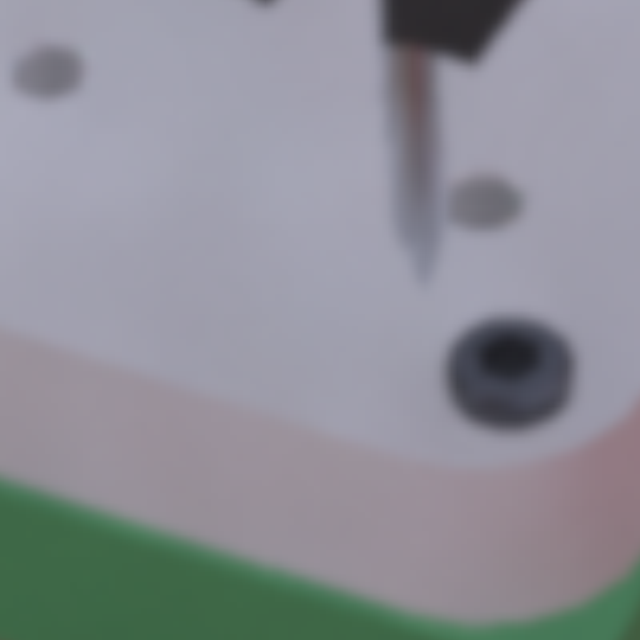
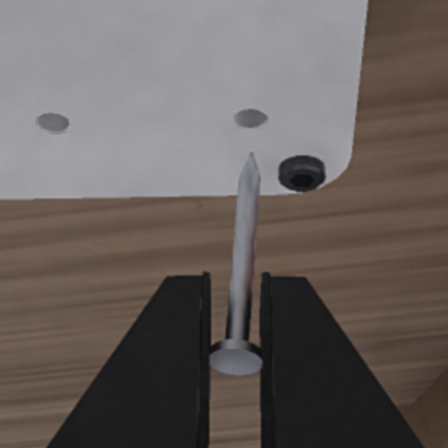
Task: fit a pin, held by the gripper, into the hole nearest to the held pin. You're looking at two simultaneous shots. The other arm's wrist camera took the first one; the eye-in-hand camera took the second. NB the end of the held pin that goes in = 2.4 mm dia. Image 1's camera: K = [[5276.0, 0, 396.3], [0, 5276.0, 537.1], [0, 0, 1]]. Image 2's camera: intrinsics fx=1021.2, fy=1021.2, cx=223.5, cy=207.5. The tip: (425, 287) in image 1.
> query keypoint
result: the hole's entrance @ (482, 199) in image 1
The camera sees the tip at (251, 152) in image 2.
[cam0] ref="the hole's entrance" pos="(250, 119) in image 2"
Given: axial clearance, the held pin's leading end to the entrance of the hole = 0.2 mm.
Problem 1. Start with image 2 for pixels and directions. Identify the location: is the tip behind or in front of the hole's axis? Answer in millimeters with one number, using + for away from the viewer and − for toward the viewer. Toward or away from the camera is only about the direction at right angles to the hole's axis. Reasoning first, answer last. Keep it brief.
Image 2: tip at (251, 152), hole at (250, 119)
Image 1: tip at (425, 287), hole at (482, 199)
Let g be the gap along the axis, d the offset away from image 2's camera, and s the offset to the right in image 2
s ≈ 0.1 mm
In image 2 it looks 3.7 mm out along the axis: 0.8 g + 0.6 d = 3.7
In image 1 it looks -3.6 mm out along the axis: 0.71 g - 0.63 d - 0.32 s = -3.6
Solving: g = 0.2 mm, d = 5.9 mm
Answer: +5.9
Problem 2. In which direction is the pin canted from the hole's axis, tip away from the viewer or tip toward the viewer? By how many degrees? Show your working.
Tip at (251, 152)
20 mm back along its center line: (239, 306)
If it were straight, that would be at (252, 315)
The difference has a component of 7.8 px toward the viewer
At about 4.36 px/mm, that's 7.8 / 4.36 = 1.8 mm
Its tail end leans asin(1.8 / 20) = 5° that way, so its tip points away from the viewer
Answer: 5° away
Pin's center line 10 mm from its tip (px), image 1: (411, 101)
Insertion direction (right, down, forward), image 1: [0.04, 0.66, 0.75]
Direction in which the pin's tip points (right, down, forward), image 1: [0.06, 0.74, 0.67]
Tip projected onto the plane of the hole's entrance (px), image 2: (251, 151)
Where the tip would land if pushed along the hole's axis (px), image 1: (425, 290)
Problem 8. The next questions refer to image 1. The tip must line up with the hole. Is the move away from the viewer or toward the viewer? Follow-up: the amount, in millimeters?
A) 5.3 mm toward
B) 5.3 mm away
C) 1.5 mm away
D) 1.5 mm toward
B
